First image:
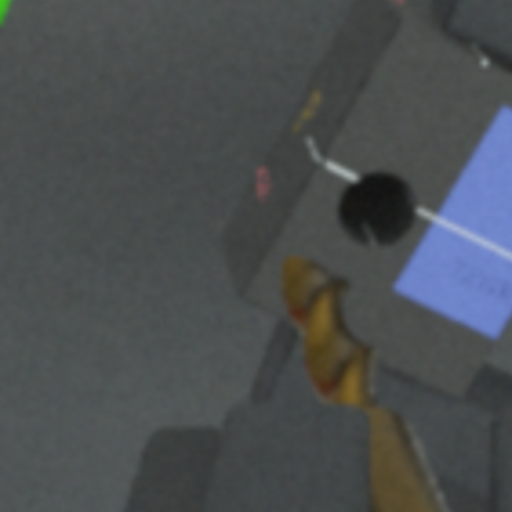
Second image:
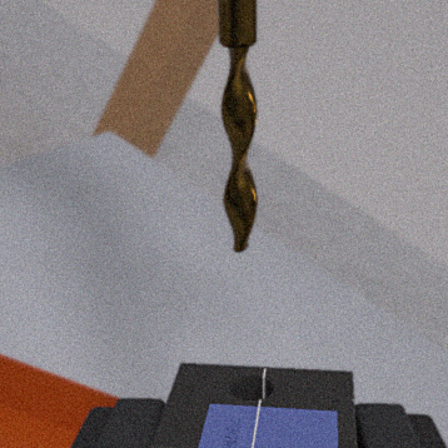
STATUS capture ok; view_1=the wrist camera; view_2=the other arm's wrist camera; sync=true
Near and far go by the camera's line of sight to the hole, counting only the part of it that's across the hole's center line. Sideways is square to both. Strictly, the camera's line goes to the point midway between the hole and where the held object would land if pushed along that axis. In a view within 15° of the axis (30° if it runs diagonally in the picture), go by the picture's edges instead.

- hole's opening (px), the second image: (251, 387)
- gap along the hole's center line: 24.0 mm
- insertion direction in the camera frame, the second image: [0.03, 0.88, 0.47]
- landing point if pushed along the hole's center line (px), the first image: (278, 191)
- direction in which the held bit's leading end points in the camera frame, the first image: [-0.12, -0.32, 0.94]
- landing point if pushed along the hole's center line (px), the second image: (242, 359)
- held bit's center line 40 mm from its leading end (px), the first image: (387, 477)
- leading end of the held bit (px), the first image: (311, 276)
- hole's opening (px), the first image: (377, 209)
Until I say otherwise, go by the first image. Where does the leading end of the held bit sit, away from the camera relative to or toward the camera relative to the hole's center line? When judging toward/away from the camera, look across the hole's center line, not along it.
toward
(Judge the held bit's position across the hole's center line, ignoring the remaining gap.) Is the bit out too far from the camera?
No
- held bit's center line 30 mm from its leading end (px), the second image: (238, 73)
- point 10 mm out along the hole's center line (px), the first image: (394, 243)
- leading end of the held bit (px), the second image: (240, 246)
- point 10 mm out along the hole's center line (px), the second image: (251, 341)
